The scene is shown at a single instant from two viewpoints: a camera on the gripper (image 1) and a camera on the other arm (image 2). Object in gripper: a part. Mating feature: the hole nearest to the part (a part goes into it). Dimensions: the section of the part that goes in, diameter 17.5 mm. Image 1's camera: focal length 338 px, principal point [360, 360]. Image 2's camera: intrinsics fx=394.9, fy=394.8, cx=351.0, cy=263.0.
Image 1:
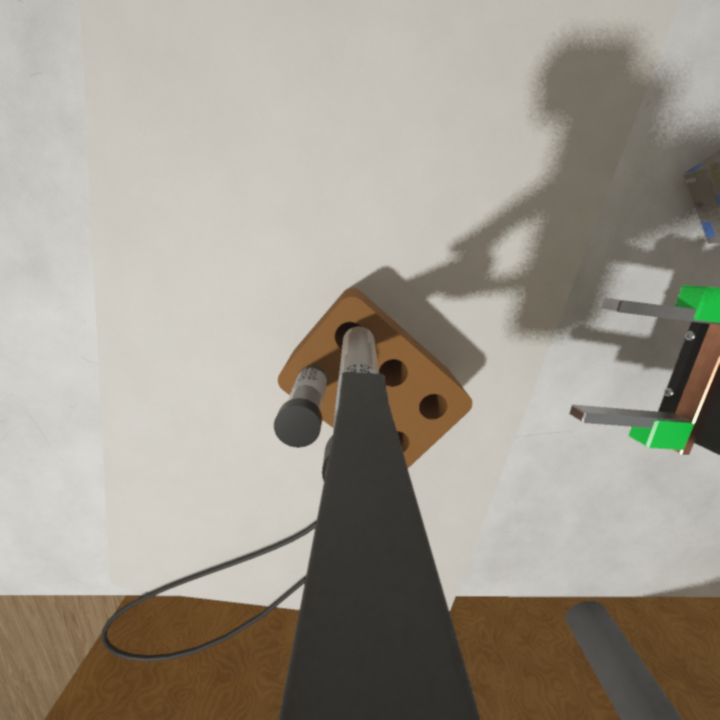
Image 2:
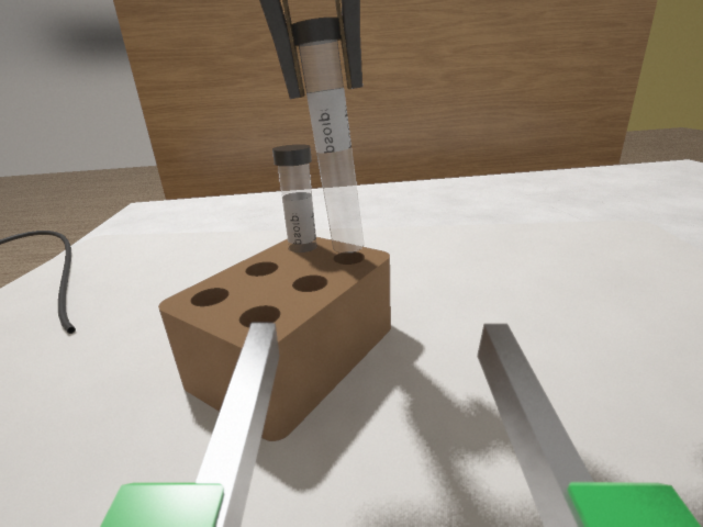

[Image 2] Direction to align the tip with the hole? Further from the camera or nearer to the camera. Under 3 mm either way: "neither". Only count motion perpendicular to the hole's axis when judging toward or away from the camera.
further

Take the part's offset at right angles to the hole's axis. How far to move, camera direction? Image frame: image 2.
5.1 mm away from the camera.
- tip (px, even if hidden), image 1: [358, 340]
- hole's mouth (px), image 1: [349, 336]
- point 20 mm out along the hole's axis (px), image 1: [349, 346]
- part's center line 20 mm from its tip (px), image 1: [358, 354]
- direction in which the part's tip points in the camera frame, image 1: [-0.01, -0.39, 0.92]
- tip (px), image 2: [348, 247]
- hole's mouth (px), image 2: [349, 257]
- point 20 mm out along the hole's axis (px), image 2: [347, 224]
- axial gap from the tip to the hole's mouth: 8.5 mm
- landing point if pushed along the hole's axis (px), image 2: [349, 261]
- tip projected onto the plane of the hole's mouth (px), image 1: [358, 337]

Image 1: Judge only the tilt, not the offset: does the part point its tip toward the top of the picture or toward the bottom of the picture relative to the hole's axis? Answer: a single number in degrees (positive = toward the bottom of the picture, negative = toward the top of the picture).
-4.6
